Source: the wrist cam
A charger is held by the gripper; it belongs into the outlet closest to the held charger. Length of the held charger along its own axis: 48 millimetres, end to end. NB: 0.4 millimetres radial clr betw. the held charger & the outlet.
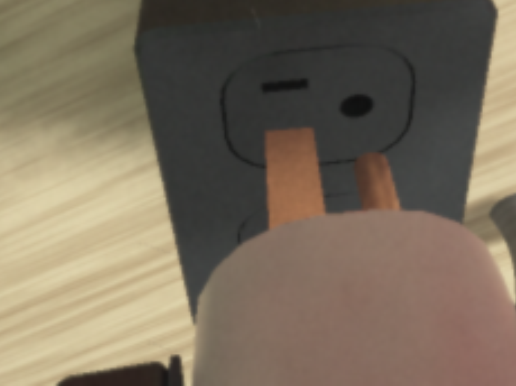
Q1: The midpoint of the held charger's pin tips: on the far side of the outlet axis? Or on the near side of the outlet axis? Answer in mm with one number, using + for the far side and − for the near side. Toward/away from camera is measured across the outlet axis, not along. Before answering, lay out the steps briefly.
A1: Tip at (327, 167), outlet at (319, 110)
Gap along the axis ≈ 12.2 mm
Pushed straight in, it lands at (316, 94)
Its miss has a component of 16.2 px to the near side
Scale that way ≈ 4.31 px/mm
Offset = 16.2 / 4.31 = 3.8 mm
Final answer: -3.8
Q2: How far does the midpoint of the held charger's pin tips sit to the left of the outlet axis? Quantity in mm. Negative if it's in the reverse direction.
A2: 0.0
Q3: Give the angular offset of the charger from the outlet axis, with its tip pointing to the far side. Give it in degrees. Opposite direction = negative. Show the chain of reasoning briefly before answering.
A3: If it were straight, the charger would be seen about 56° from end-on
It's seen about 44° from end-on
Its back end leans 56 - 44 = 12° to the near side, so its tip points to the far side
Final answer: 12
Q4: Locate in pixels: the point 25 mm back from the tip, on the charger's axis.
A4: (357, 354)
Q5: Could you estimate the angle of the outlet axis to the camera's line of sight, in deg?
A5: 52°
